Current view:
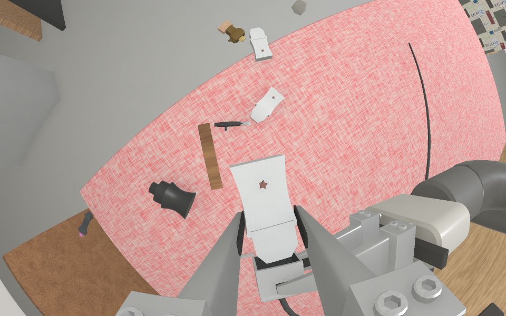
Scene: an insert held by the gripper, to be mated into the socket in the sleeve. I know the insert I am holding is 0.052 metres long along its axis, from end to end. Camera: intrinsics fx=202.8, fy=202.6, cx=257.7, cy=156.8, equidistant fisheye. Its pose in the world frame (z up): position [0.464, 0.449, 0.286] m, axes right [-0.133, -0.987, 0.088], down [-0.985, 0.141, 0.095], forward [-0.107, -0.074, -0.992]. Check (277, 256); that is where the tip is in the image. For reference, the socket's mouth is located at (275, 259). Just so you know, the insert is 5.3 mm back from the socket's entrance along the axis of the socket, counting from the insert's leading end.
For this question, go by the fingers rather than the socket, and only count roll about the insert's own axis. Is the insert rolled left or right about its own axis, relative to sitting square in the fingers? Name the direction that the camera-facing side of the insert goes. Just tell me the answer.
Right

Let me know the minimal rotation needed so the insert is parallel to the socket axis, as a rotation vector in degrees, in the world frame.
[-1, 4, -5]

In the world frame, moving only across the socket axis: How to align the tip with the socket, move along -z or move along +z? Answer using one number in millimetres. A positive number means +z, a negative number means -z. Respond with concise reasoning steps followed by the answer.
Move right ≈ -1.0 mm, along [0.01, -1.00, 0.10]
Move farther from the camera ≈ 6.7 mm, along [-0.11, -0.10, -0.99]
z: -1.0 × 0.1 + 6.7 × -0.99 = -6.7 mm
Answer: -6.7

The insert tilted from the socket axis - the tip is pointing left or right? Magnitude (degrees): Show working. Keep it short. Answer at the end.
Tip at (277, 256)
50 mm back along its center line: (256, 164)
If it were straight, that would be at (264, 162)
The difference has a component of 7.9 px left
At about 2.12 px/mm, that's 7.9 / 2.12 = 3.7 mm
Its rear end leans asin(3.7 / 50) = 4° that way, so its tip points right
Answer: Right, 4 degrees

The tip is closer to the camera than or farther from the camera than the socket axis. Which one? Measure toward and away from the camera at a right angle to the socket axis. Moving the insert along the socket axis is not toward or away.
Closer

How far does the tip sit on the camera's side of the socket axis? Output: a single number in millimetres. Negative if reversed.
+6.7

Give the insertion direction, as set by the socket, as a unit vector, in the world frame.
[-0.99, 0.00, 0.11]

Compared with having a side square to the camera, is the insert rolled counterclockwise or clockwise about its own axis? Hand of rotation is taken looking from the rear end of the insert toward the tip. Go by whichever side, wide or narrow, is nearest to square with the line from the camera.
Counterclockwise

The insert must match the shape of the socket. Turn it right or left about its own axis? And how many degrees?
0 degrees
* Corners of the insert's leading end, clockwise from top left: (264, 255), (287, 249), (291, 256), (266, 263)
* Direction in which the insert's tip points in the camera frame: [0.22, 0.97, 0.07]
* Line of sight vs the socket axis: 61 degrees
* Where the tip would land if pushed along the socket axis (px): (278, 264)
